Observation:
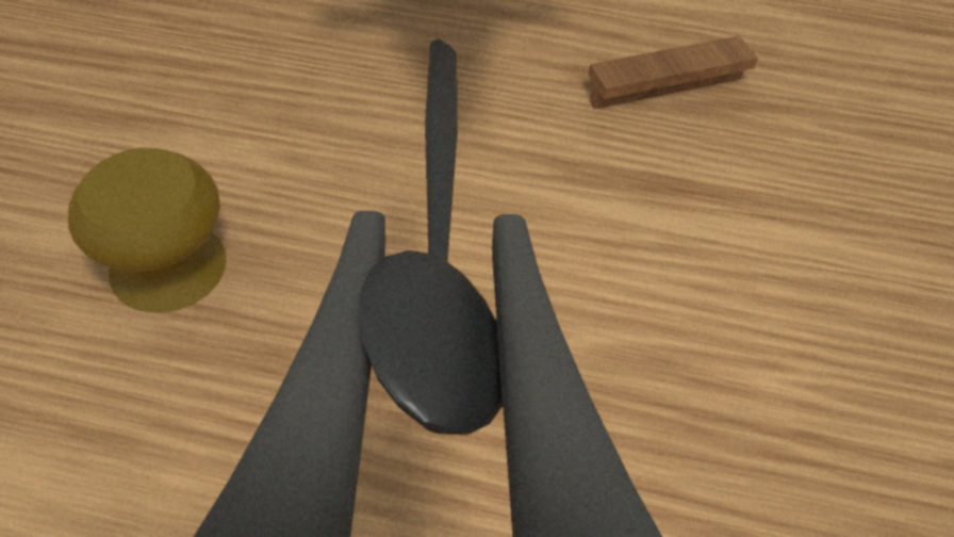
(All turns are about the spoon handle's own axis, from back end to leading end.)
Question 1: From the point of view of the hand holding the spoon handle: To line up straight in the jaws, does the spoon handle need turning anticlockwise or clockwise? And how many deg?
30° anticlockwise
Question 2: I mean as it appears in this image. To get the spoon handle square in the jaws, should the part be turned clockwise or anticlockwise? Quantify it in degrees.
30° anticlockwise
